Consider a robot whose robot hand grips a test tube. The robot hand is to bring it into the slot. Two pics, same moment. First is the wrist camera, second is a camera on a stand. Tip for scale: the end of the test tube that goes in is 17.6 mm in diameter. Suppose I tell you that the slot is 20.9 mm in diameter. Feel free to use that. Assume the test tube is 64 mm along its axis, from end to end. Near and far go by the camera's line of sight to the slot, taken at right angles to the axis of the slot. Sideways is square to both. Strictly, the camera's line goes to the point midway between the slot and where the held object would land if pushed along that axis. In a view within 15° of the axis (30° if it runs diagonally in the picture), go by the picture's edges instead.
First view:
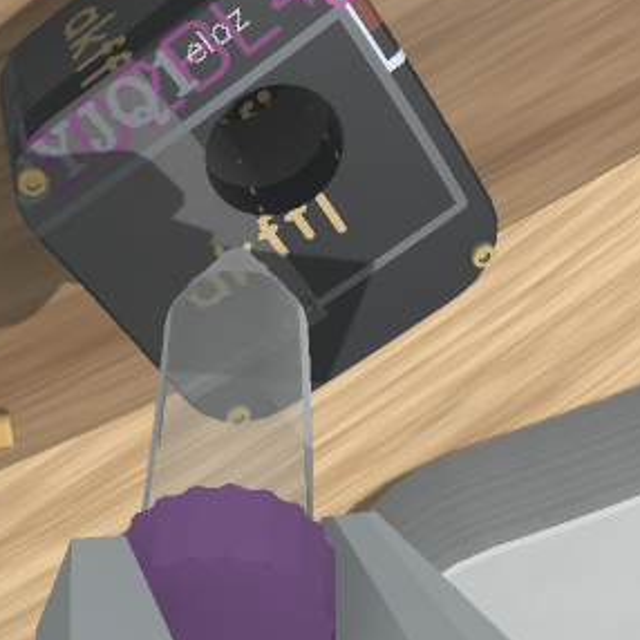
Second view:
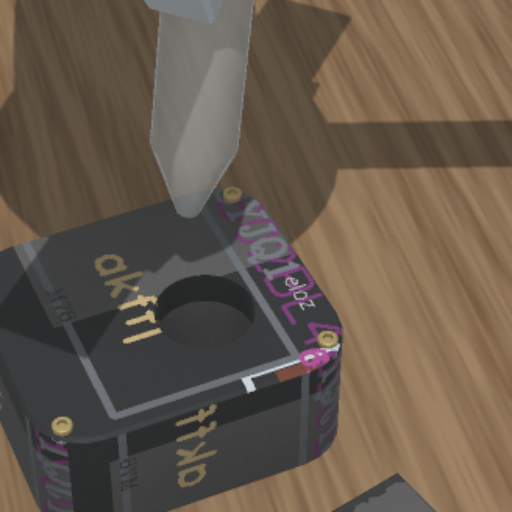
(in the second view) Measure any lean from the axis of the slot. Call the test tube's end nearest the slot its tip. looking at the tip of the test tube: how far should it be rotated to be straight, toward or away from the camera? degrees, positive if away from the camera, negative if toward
+12°
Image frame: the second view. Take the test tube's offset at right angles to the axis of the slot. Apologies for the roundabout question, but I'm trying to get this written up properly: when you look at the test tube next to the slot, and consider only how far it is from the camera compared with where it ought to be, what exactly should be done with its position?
Move it closer to the camera
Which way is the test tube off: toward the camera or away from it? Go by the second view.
Away from the camera, 10.7 mm.
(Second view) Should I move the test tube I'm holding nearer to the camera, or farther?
I should move it nearer.
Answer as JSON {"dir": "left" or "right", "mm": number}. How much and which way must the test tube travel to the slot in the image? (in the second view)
{"dir": "right", "mm": 2.9}
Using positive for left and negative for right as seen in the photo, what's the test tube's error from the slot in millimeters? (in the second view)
+2.9 mm
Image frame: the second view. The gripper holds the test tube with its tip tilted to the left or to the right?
The tip is tilted to the left.
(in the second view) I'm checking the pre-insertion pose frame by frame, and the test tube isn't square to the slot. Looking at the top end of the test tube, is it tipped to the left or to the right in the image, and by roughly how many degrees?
To the right, about 6°
